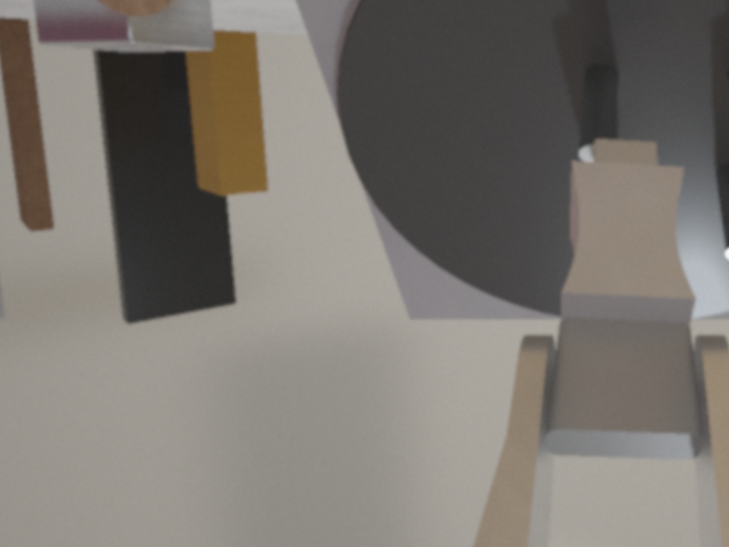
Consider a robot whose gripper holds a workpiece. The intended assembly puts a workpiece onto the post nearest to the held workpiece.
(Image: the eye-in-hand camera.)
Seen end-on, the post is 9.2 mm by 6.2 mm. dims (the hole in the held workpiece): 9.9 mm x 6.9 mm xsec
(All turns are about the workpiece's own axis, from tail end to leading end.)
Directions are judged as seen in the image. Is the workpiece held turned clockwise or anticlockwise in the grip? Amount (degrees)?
4.2 deg clockwise
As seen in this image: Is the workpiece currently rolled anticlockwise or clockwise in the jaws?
Clockwise
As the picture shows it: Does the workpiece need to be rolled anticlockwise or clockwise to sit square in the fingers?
Anticlockwise
